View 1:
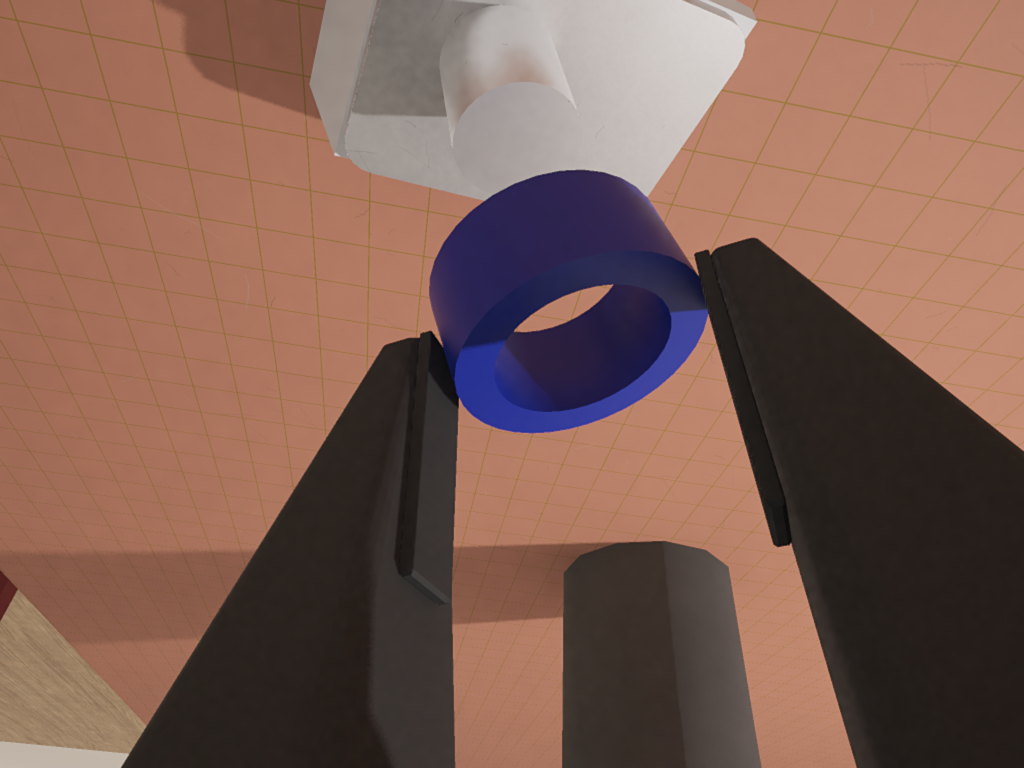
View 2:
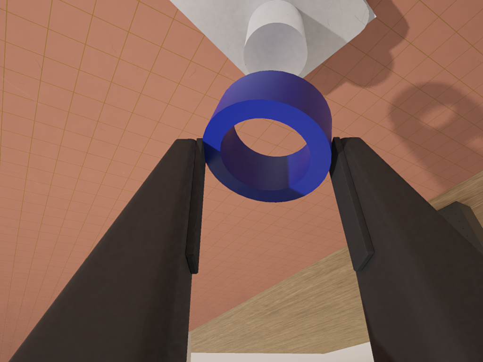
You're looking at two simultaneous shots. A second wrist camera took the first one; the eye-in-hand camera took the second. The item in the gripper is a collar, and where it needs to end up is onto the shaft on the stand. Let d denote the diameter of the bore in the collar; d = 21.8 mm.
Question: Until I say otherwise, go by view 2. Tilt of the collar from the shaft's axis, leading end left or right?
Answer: Right
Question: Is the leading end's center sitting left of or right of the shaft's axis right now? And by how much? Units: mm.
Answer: 0.4 mm left
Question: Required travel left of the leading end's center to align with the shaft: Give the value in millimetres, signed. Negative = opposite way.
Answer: -0.4
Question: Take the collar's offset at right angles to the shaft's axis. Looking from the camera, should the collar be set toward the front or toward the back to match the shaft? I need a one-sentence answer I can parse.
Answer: It should be set toward the front.
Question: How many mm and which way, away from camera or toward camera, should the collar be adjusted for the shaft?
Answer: 4.5 mm toward the camera.
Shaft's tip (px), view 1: [517, 143]
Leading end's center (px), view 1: [546, 272]
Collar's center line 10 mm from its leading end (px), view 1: [572, 328]
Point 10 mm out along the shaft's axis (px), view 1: [528, 182]
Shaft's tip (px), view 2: [275, 56]
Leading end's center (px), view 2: [272, 124]
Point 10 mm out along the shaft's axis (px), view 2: [275, 69]
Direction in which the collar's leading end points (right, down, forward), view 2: [0.21, -0.68, 0.71]
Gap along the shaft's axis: 33.3 mm
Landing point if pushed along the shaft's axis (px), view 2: [273, 69]
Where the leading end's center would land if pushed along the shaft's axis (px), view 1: [508, 120]
